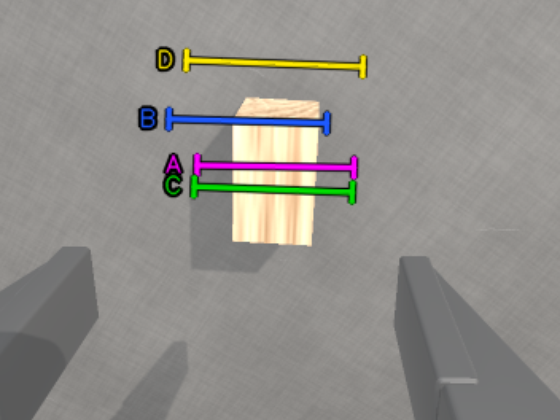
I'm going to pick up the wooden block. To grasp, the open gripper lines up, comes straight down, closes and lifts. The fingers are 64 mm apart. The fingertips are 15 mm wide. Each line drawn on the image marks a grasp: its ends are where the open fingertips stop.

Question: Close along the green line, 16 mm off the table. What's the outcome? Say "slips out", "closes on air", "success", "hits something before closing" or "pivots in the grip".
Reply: success
